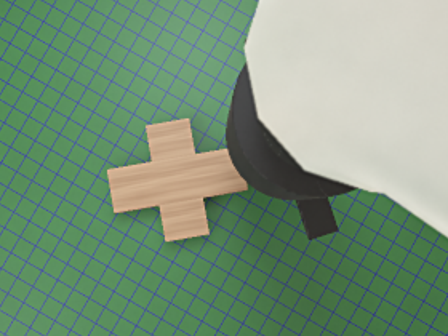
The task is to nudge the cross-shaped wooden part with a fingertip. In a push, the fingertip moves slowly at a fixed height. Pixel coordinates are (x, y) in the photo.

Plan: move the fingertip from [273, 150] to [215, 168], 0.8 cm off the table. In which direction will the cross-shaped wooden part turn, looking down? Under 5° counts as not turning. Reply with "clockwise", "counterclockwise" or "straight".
straight
